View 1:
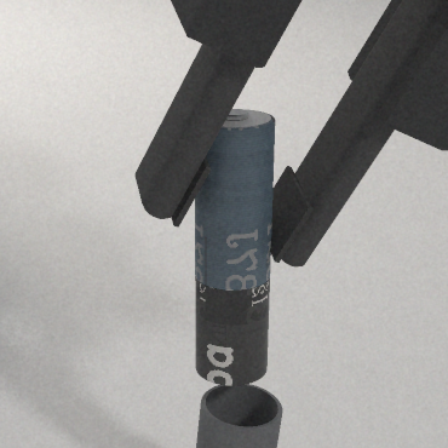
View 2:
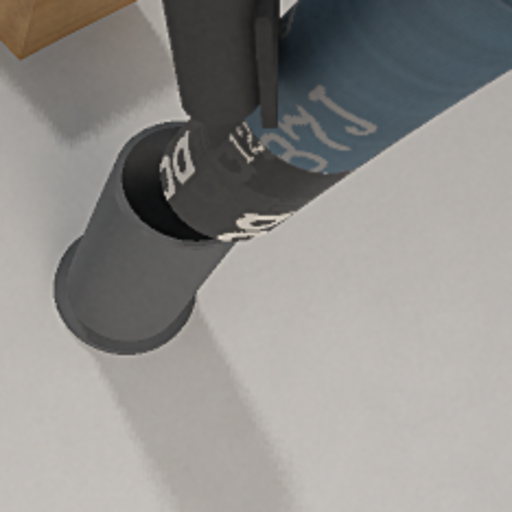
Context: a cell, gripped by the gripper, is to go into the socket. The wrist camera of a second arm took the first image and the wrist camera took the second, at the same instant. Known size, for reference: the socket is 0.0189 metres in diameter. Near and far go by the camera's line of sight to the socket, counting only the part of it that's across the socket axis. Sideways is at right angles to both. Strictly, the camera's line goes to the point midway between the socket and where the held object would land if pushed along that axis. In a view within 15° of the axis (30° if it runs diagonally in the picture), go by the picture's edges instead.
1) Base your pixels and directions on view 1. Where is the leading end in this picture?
(231, 368)

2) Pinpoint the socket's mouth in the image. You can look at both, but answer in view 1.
(241, 404)

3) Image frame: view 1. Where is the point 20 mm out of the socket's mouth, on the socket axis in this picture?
(250, 338)

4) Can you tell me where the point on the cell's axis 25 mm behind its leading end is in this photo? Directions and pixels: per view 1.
(232, 279)

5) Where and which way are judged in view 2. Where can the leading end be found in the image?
(227, 179)

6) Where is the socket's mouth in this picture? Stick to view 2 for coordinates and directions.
(189, 182)

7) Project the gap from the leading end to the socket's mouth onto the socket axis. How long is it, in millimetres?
9 mm

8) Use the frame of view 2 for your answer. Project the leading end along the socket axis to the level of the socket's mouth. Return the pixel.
(208, 206)

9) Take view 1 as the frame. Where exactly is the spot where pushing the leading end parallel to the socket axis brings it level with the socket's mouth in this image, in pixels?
(227, 397)

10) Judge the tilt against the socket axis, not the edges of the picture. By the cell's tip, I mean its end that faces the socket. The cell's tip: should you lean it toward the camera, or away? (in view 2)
toward

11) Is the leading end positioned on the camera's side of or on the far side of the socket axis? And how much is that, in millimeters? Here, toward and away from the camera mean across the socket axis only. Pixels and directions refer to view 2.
2 mm to the camera's side

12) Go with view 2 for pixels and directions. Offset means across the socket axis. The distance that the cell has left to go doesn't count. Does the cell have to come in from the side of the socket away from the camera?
No

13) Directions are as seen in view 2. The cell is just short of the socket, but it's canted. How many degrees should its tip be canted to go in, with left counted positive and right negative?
-6°

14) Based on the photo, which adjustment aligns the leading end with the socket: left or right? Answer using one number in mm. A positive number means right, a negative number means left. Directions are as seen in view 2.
-4
